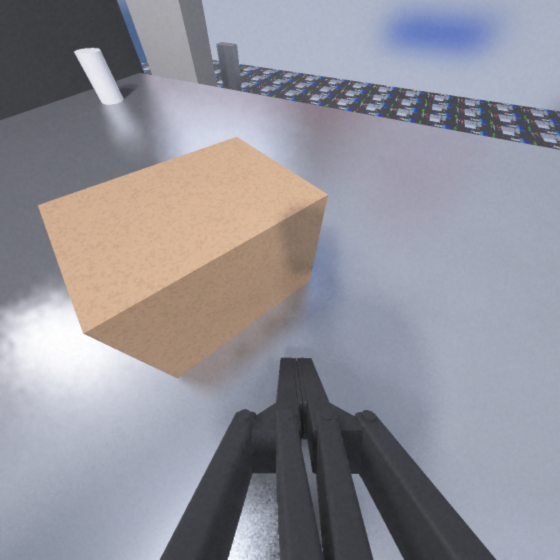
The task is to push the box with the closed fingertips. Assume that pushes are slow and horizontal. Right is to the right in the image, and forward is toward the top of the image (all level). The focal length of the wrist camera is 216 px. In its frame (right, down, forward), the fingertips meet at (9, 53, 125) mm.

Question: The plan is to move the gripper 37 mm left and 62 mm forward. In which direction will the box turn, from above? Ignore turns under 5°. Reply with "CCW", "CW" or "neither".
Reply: CCW

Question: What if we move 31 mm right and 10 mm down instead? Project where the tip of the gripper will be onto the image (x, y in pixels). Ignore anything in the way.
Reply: (345, 374)

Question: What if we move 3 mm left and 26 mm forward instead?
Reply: (289, 328)

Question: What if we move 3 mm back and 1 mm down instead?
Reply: (295, 376)
